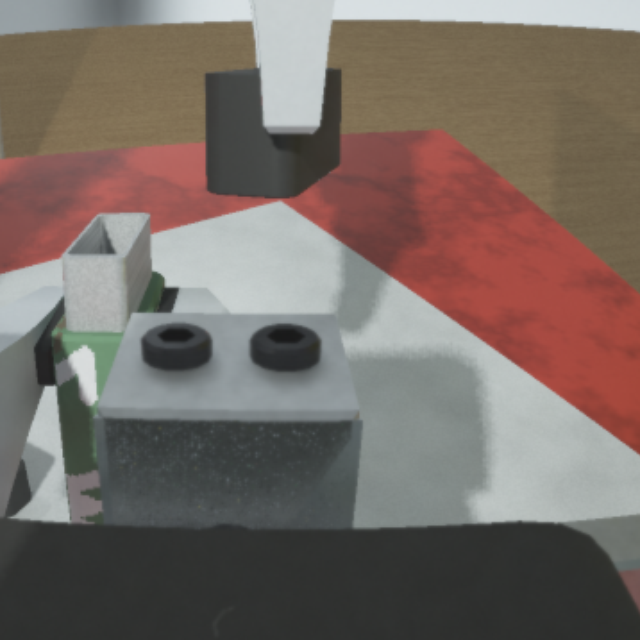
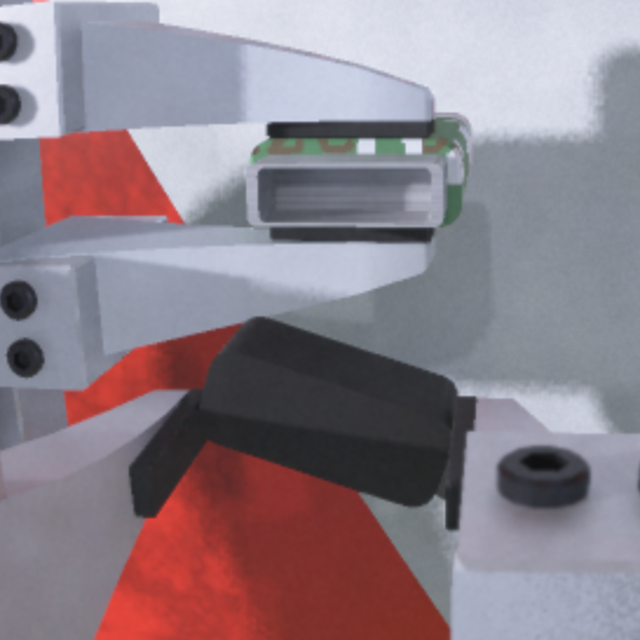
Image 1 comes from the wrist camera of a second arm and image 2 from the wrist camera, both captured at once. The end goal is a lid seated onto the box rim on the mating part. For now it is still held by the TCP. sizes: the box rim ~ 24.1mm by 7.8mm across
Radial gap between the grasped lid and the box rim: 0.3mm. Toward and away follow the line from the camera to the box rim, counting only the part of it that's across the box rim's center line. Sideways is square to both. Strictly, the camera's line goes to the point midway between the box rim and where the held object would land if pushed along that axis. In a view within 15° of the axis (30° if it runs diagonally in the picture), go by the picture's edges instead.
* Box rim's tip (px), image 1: (110, 233)
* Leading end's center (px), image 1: (279, 177)
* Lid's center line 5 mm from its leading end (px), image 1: (280, 138)
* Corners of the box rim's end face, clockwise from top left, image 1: (98, 213), (151, 213), (125, 258), (59, 258)
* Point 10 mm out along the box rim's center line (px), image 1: (107, 157)
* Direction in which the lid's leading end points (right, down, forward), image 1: [0.01, 0.96, 0.27]
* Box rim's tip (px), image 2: (343, 195)
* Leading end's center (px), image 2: (341, 387)
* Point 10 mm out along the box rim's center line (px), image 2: (329, 209)
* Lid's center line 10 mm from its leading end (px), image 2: (328, 418)
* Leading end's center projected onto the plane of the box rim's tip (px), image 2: (350, 367)
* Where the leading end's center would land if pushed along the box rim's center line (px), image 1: (279, 232)
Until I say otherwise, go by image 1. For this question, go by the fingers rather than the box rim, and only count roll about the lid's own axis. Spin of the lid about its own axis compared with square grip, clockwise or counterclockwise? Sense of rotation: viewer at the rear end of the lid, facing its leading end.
Clockwise
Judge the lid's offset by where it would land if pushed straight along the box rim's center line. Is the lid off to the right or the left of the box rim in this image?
The right
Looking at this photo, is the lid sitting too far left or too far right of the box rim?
It's sitting too far right.
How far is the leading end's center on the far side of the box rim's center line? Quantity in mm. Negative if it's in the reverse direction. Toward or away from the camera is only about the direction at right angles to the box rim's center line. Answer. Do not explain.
-1.3
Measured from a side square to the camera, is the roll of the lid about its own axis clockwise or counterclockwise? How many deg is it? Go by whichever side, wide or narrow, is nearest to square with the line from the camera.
Clockwise, 16 degrees
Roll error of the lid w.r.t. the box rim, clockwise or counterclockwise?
Clockwise
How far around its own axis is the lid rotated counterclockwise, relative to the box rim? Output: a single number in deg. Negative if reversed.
-18
